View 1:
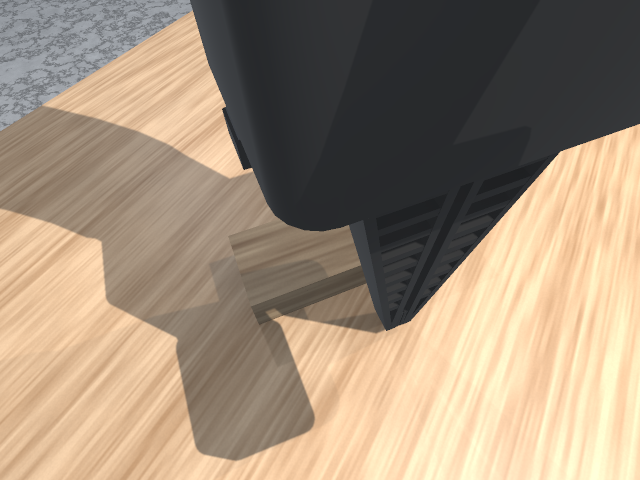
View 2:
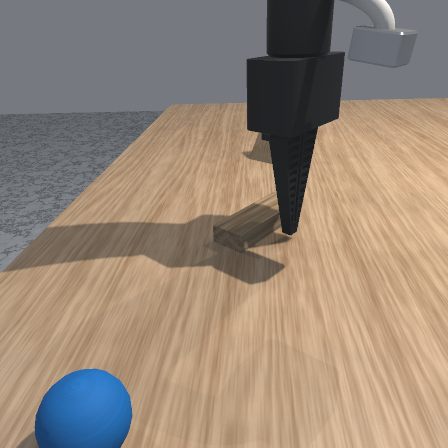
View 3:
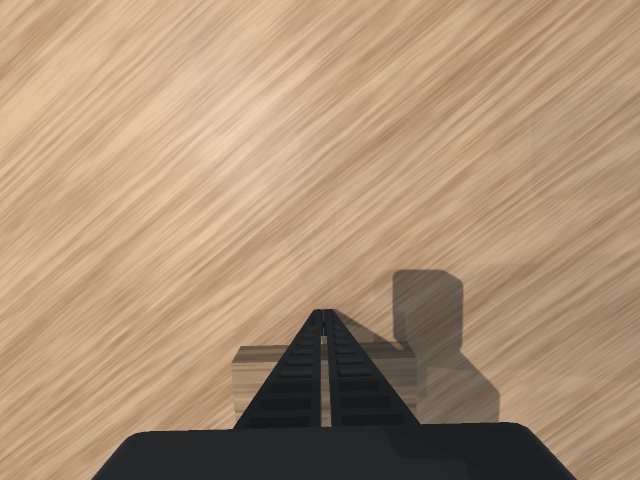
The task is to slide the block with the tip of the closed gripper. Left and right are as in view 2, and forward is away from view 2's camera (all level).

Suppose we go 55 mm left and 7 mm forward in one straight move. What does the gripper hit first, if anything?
The block
